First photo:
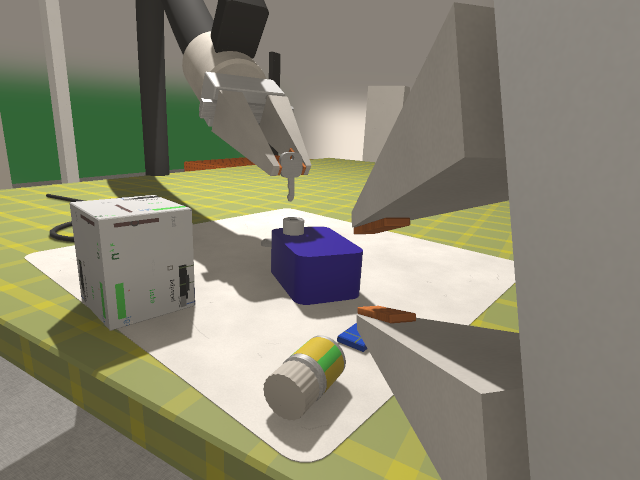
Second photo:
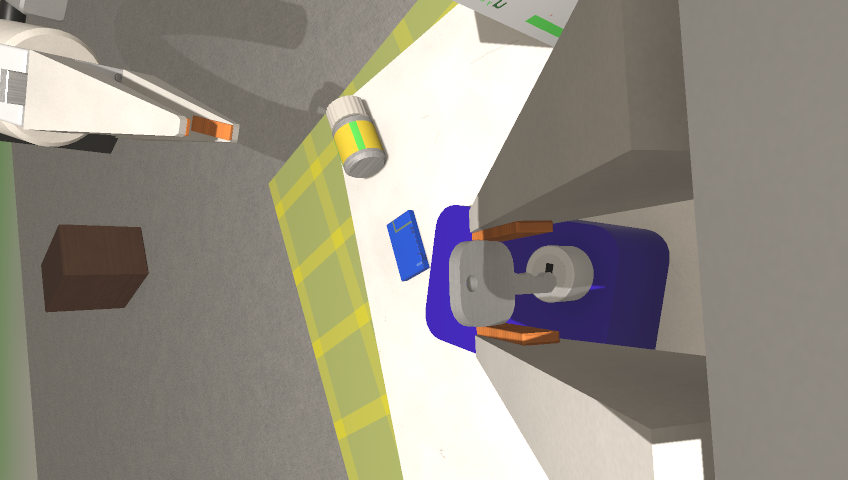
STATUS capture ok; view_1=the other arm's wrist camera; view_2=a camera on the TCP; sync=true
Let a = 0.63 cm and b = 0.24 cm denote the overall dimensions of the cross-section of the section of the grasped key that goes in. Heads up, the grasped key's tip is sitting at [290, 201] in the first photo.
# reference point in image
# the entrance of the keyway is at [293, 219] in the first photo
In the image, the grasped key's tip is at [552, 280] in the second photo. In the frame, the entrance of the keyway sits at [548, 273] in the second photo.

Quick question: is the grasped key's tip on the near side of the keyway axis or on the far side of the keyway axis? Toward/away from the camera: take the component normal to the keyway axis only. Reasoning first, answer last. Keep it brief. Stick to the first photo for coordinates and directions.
The first photo: tip at [290, 201], keyway at [293, 219]
The second photo: tip at [552, 280], keyway at [548, 273]
Let g be the gap along the axis, d the offset away from the first photo's camera, and s the offset to the right in the first photo
s ≈ -3.5 mm
In the first photo it looks 14.8 mm out along the axis: 0.97 g + 0.23 d = 14.8
In the second photo it looks -1.1 mm out along the axis: 0.55 g - 0.71 d + 0.43 s = -1.1
Solving: g = 13.0 mm, d = 9.5 mm
Final answer: Far side

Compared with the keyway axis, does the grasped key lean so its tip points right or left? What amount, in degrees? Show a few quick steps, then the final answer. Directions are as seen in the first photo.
Tip at [290, 201]
30 mm back along its center line: [290, 165]
If it were straight, that would be at [291, 165]
The difference has a component of 0.3 px left
At about 1.23 px/mm, that's 0.3 / 1.23 = 0.2 mm
Its tail end leans asin(0.2 / 30) = 0° that way
Final answer: 0 degrees

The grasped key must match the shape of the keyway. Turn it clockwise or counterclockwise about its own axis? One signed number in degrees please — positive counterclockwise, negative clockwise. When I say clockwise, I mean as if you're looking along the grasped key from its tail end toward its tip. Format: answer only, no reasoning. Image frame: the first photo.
-13

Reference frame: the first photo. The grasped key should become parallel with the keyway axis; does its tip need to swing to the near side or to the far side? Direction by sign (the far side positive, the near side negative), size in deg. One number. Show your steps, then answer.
If it were straight, the grasped key would be seen about 79° from end-on
It's seen about 79° from end-on
Its tail end leans 79 - 79 = 0°
Final answer: 0

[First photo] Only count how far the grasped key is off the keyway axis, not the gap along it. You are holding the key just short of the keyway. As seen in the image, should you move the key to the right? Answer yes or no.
Yes

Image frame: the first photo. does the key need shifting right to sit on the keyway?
yes

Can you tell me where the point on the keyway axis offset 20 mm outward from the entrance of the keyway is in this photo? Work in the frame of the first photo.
[294, 195]

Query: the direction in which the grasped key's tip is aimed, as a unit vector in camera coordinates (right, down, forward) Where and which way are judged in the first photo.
[-0.04, 0.96, 0.28]

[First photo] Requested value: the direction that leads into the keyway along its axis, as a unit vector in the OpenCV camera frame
[-0.05, 0.96, 0.28]

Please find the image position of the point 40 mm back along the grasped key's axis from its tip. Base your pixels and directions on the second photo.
[455, 284]

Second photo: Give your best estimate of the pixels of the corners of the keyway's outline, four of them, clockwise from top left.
[546, 262], [553, 264], [550, 285], [543, 283]

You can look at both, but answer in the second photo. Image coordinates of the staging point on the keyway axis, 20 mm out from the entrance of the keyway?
[508, 275]

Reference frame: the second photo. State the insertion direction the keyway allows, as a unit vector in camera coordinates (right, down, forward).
[0.72, 0.02, 0.70]

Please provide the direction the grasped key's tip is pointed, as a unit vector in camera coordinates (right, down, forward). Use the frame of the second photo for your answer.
[0.72, 0.03, 0.70]

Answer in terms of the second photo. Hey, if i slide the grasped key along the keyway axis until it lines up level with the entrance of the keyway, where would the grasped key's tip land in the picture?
[577, 279]

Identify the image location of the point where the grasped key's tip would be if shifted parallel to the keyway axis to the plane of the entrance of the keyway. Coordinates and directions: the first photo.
[289, 216]

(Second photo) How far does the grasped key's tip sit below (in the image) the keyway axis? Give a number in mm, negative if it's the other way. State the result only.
2.1

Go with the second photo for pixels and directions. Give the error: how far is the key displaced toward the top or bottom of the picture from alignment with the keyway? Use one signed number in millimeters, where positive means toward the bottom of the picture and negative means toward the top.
+2.1 mm
